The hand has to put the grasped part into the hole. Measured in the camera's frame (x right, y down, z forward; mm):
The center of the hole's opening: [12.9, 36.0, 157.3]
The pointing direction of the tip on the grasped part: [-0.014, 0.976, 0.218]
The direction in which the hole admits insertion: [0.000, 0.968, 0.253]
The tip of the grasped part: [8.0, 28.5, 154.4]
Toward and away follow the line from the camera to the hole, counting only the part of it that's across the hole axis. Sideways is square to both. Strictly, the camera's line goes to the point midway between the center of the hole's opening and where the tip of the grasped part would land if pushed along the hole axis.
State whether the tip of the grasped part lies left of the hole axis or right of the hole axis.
left

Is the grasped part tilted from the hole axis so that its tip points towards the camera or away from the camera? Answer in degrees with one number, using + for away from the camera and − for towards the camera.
-2

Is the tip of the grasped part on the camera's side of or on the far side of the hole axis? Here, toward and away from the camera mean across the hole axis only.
camera's side

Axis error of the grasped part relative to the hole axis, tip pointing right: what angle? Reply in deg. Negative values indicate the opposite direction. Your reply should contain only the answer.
-1
